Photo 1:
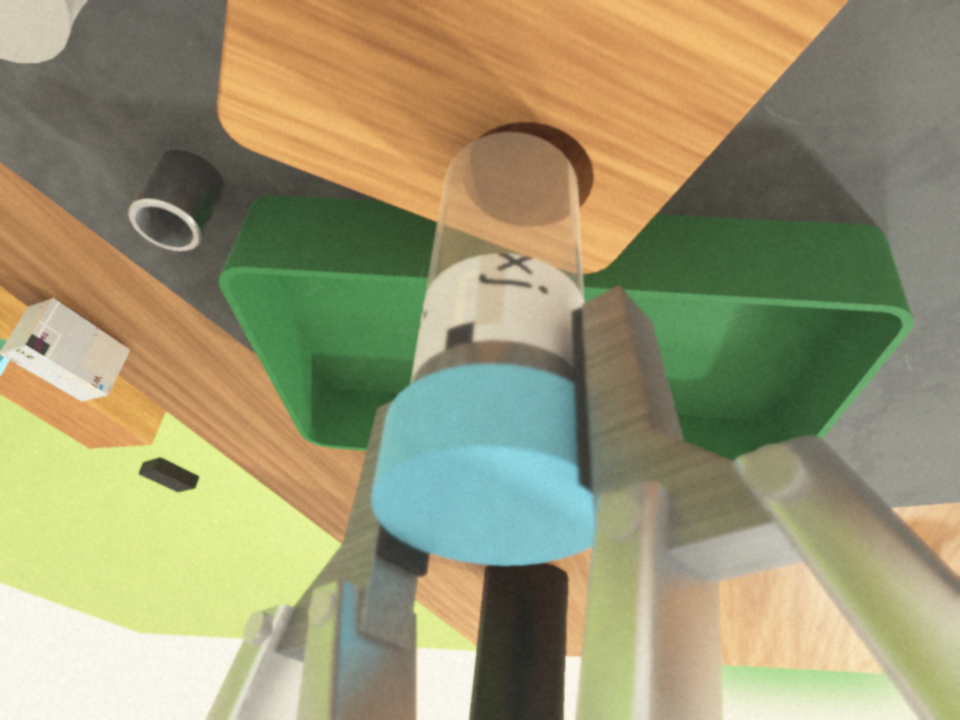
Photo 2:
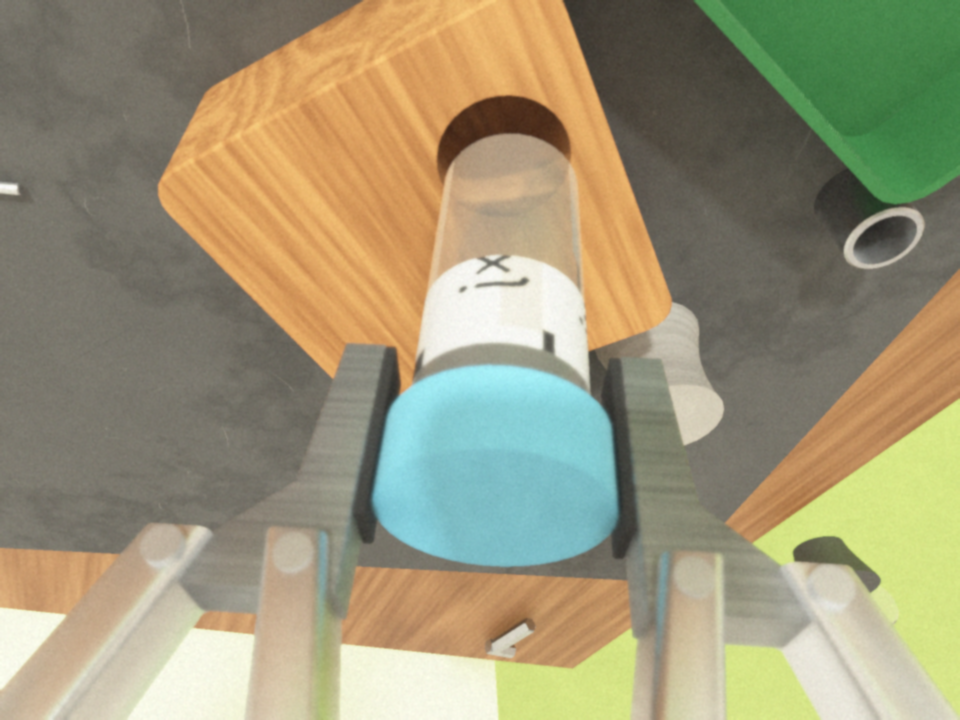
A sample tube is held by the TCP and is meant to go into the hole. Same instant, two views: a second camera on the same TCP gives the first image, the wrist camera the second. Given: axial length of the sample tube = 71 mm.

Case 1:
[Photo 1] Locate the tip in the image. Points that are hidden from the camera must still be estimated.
(510, 189)
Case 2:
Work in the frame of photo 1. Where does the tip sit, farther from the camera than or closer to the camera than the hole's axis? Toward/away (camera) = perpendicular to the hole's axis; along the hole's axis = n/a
closer
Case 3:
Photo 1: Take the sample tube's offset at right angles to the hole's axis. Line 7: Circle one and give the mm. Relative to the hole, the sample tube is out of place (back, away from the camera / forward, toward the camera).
Forward, toward the camera, 1.7 mm
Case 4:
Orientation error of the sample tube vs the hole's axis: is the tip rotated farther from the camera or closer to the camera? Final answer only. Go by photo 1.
farther
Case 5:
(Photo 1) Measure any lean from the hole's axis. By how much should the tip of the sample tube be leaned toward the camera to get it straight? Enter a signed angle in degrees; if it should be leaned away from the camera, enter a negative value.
6°
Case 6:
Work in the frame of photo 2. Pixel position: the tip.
(510, 191)
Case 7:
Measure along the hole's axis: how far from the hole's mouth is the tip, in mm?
5.9 mm
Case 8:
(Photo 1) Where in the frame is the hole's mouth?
(527, 178)
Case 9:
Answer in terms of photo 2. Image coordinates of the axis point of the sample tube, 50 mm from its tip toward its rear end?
(500, 389)
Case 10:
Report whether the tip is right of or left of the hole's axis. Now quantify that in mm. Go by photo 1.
left, 3.1 mm
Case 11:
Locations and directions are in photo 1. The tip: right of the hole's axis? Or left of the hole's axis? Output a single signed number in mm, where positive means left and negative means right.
3.1
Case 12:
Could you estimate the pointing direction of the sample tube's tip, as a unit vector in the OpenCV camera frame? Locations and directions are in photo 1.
[0.06, -0.76, 0.65]
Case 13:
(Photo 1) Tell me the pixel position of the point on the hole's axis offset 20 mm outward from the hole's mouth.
(519, 249)
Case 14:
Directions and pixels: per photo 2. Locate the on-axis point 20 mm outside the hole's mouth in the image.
(511, 218)
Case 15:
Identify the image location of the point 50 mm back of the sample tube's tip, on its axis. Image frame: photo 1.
(499, 387)
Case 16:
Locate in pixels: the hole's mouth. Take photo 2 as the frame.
(503, 160)
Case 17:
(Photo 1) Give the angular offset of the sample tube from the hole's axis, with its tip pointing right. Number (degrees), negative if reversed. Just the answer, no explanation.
-3
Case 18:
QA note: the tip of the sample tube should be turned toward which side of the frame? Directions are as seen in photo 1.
Right
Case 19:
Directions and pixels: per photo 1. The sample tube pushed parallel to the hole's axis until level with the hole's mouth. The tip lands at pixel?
(512, 170)
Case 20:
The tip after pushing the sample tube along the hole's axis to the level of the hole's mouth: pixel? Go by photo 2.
(508, 175)
